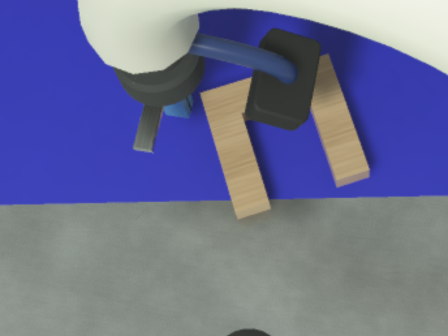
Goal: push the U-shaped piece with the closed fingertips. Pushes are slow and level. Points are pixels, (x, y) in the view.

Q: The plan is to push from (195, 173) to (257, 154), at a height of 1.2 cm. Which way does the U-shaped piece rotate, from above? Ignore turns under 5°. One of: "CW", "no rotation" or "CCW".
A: CCW
